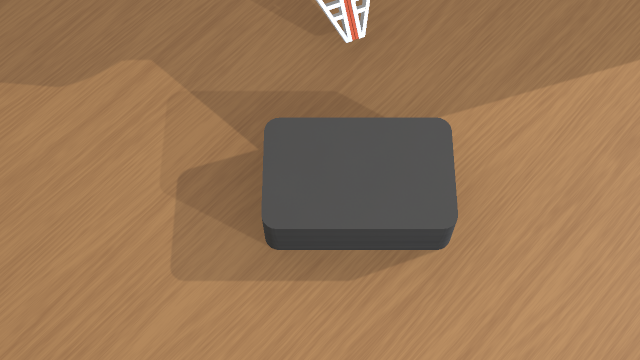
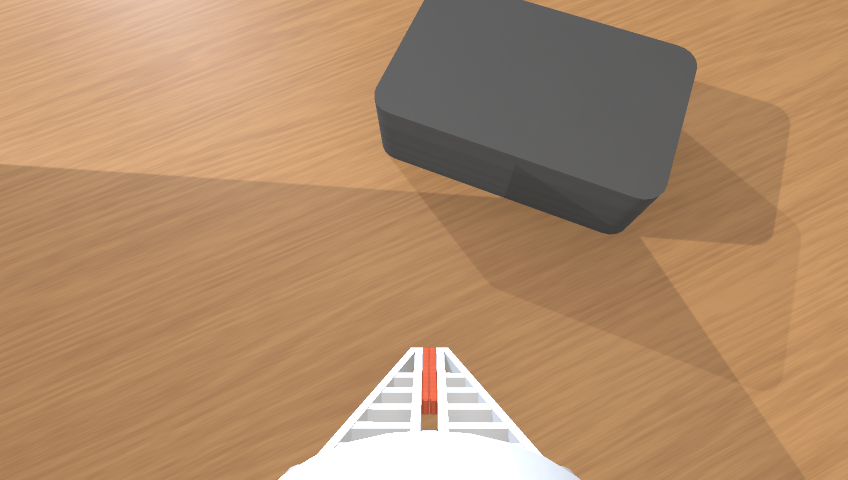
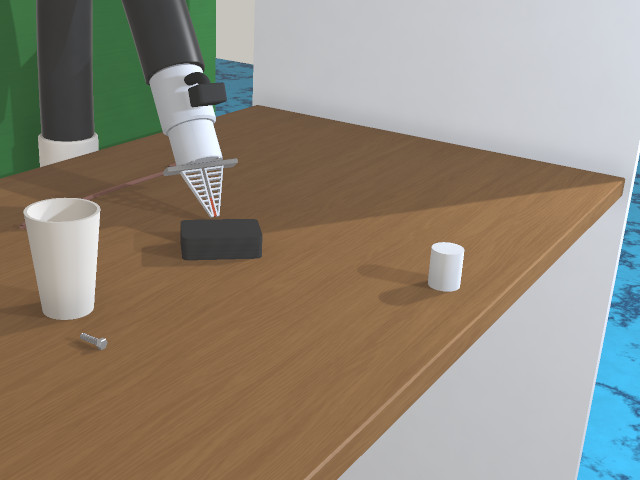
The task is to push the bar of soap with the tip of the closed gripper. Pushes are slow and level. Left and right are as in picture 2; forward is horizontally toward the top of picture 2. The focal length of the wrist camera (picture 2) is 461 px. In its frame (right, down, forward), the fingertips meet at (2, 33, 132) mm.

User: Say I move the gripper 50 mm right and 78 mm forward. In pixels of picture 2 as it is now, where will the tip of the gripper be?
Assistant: (572, 124)

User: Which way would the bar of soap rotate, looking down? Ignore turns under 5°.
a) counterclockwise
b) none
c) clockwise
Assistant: a
